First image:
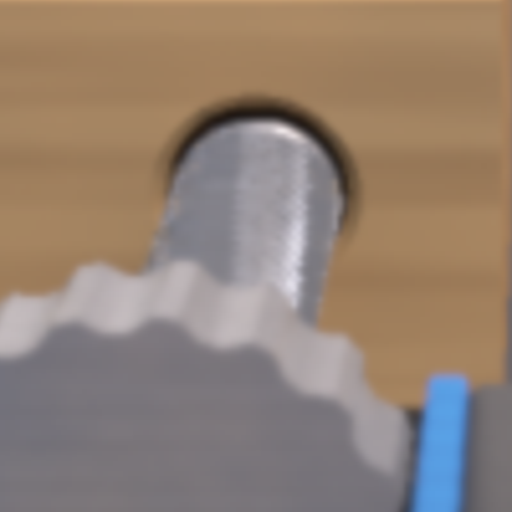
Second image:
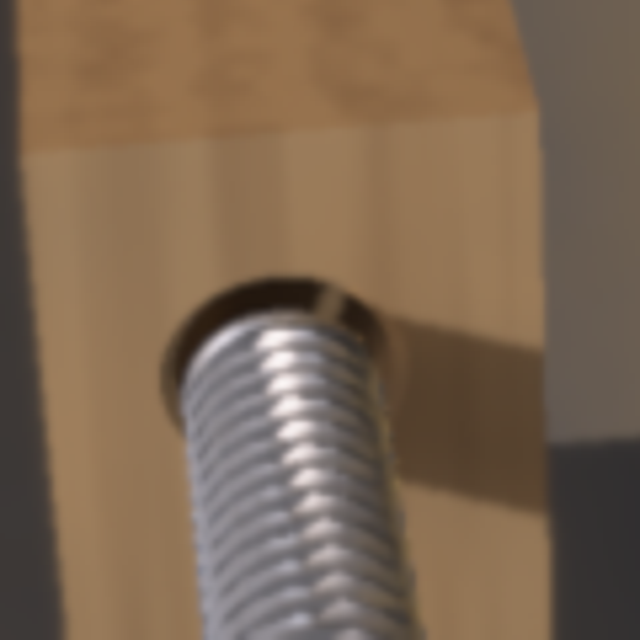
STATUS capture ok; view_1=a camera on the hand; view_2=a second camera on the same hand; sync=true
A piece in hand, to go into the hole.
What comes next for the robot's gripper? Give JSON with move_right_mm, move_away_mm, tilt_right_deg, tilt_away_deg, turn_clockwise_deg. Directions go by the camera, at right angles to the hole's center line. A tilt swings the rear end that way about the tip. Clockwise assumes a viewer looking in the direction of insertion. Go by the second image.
{"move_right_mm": 0.2, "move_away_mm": 0.3, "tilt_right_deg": 0, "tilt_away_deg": 0, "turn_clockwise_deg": 0}
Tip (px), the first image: [258, 199]
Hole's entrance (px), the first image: [255, 197]
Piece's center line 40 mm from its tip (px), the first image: [169, 478]
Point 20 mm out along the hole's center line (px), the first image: [217, 316]
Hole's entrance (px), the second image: [284, 375]
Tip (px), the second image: [281, 387]
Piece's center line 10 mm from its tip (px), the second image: [300, 533]
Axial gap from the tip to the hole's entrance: 1.1 mm
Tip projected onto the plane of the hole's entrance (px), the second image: [279, 371]
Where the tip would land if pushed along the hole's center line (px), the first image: [260, 193]

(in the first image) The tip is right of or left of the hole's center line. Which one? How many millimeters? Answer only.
Right, 0.2 mm

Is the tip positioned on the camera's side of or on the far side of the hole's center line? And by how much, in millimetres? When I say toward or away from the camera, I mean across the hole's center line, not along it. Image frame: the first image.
Camera's side, 0.3 mm
